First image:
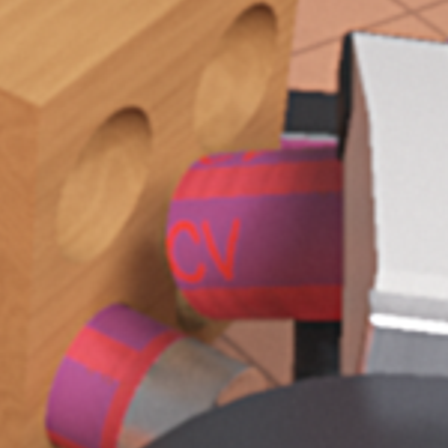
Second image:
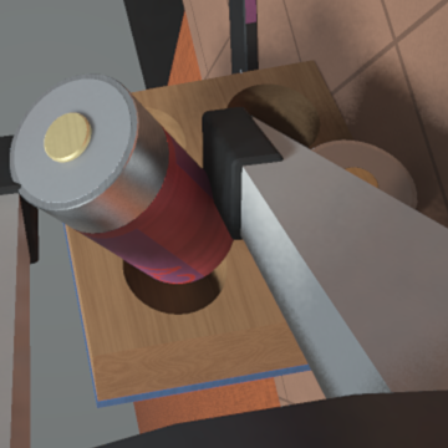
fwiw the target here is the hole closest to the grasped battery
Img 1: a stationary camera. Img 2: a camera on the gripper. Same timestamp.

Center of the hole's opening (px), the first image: [105, 184]
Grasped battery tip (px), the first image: [219, 237]
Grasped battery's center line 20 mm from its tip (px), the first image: [324, 232]
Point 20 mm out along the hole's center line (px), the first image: [212, 233]
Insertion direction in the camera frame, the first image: [-0.85, -0.39, 0.36]
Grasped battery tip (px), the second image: [181, 228]
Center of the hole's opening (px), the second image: [174, 265]
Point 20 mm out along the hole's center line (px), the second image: [180, 230]
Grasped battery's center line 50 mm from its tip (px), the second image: [69, 138]
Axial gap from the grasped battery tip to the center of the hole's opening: 21 mm
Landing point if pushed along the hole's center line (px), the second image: [174, 266]
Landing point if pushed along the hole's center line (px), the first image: [104, 185]
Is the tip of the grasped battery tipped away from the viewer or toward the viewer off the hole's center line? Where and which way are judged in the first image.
Away
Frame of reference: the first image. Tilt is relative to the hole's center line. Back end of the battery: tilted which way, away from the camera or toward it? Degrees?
Toward the camera, 19°
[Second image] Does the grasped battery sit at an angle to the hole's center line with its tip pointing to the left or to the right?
Right
